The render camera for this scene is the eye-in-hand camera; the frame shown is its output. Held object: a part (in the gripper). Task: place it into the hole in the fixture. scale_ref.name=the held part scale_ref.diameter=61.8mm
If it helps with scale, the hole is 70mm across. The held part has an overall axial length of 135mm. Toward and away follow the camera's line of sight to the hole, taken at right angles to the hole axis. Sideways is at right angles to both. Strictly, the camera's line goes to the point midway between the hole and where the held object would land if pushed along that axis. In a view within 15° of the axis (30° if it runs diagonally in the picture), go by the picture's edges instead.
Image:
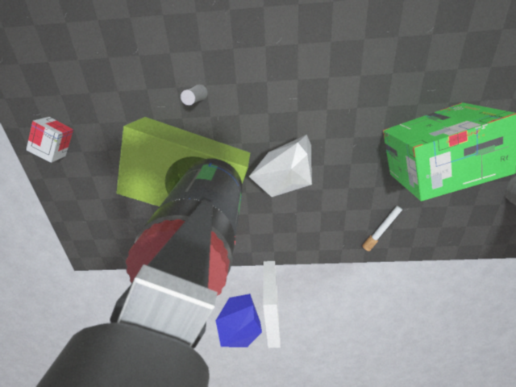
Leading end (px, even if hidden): (213, 185)
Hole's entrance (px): (196, 186)
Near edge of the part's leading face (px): (225, 163)
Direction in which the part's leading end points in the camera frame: [0.00, -0.40, 0.91]
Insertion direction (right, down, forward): [0.03, -0.45, 0.89]
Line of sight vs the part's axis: 24 degrees
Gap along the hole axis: 8 mm
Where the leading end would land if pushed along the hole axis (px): (214, 182)

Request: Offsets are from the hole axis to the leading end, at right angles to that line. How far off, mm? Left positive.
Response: -16 mm

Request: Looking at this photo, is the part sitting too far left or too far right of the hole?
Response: It's sitting too far right.

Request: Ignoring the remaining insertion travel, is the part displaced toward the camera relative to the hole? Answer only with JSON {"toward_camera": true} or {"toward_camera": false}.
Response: {"toward_camera": true}
